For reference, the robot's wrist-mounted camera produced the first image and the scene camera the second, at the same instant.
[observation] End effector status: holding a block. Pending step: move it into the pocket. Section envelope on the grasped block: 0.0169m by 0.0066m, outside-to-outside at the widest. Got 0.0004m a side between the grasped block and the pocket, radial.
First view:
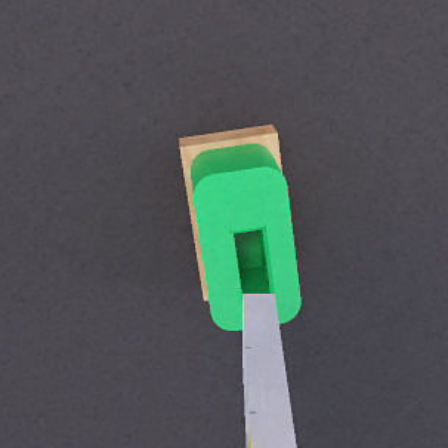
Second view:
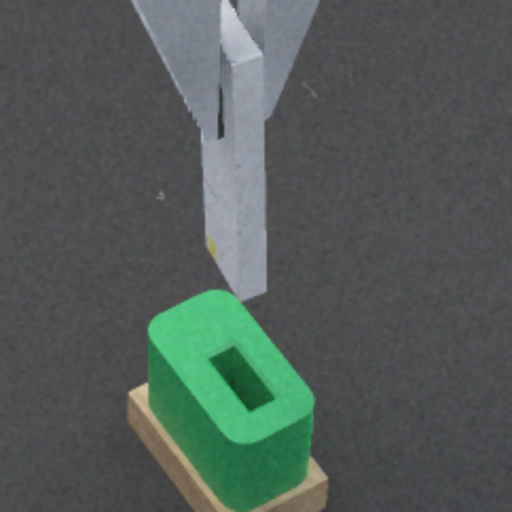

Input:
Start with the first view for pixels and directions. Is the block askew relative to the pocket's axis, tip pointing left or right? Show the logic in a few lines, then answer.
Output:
Tip at (258, 330)
30 mm back along its center line: (264, 403)
If it were straight, that would be at (275, 400)
The difference has a component of 10.9 px left
At about 5.67 px/mm, that's 10.9 / 5.67 = 1.9 mm
Its tail end leans asin(1.9 / 30) = 4° that way, so its tip points right
Answer: right
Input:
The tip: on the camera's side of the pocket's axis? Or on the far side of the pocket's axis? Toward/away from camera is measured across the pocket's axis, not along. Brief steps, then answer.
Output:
The first view: tip at (258, 330), pocket at (252, 265)
The second view: tip at (236, 269), pocket at (241, 376)
Let g be the gap along the axis, d the offset away from the first view's camera, and s the offset to the right in the first view
s ≈ -2.4 mm
In the first view it looks 13.4 mm out along the axis: 0.35 g + 0.94 d + 0.01 s = 13.4
In the second view it looks 23.0 mm out along the axis: 0.59 g - 0.6 d + 0.53 s = 23.0
Solving: g = 40.4 mm, d = -0.8 mm
Answer: camera's side
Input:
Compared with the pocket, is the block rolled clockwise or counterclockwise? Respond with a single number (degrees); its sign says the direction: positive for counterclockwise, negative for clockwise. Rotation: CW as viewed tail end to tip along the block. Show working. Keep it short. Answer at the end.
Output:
Across its tip, its midline runs from (242, 330) to (274, 330)
Matched to the pocket, that would run from (242, 332) to (274, 328)
So it's rolled about 7° clockwise
Answer: -7
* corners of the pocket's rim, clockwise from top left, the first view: (233, 234), (262, 230), (271, 295), (242, 299)
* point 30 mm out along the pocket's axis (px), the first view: (265, 312)
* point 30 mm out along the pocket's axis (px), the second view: (246, 295)
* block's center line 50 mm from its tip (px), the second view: (231, 124)
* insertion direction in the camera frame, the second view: [-0.02, 0.63, 0.78]
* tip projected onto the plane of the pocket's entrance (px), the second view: (231, 378)
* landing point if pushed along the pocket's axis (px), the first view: (242, 264)
